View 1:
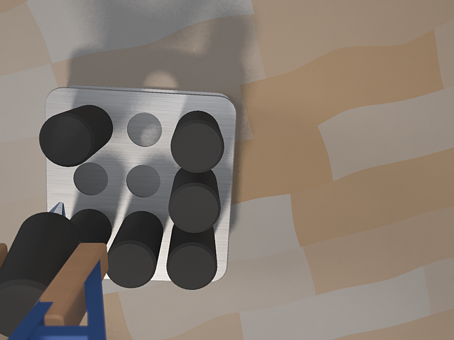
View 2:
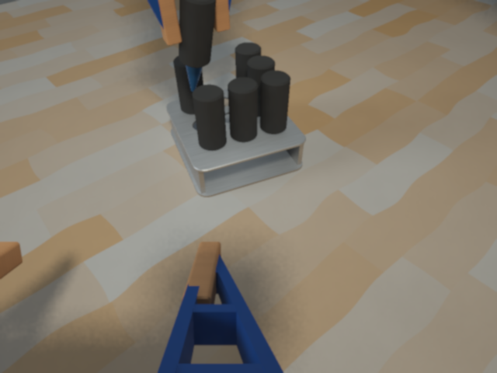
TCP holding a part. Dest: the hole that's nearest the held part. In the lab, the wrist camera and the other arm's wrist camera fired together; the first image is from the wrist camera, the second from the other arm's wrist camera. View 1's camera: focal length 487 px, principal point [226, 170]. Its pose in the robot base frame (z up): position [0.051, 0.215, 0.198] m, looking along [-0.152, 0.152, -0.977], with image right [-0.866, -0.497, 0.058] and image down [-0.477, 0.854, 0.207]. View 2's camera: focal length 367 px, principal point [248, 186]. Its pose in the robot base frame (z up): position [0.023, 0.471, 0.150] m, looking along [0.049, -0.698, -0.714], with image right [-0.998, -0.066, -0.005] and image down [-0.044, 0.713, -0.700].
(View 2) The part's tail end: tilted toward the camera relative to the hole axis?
Yes
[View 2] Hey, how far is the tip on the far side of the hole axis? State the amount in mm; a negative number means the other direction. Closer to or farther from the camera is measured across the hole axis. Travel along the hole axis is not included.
-3.8
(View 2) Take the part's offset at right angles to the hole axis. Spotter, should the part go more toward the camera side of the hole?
No
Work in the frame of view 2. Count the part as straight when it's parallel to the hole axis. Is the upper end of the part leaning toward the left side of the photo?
No
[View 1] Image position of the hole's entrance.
[90, 178]
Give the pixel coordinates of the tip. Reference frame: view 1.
[60, 204]
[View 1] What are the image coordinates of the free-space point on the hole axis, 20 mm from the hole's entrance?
[78, 191]
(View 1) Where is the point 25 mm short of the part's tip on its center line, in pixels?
[47, 242]
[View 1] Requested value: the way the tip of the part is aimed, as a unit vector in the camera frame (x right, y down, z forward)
[-0.16, -0.38, 0.91]
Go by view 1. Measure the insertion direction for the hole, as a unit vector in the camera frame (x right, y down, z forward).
[-0.06, -0.21, 0.98]
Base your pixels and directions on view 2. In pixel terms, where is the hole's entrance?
[202, 124]
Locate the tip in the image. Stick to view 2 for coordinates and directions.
[192, 90]
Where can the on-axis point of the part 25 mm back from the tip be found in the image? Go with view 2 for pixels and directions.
[194, 53]
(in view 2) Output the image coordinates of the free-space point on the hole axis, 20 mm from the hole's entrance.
[199, 98]
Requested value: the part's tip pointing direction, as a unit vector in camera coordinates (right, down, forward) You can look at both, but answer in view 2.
[-0.16, 0.60, 0.78]
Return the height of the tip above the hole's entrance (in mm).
28.0 mm
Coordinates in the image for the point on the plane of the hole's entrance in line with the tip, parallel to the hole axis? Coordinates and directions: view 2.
[197, 128]
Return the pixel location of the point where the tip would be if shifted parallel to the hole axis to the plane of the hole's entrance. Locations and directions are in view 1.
[79, 185]
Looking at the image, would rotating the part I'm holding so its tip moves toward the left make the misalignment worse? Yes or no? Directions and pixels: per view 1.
Yes
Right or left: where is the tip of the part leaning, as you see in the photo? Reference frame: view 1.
left
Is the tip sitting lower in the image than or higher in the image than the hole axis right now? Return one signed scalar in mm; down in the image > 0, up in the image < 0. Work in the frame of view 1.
2.6
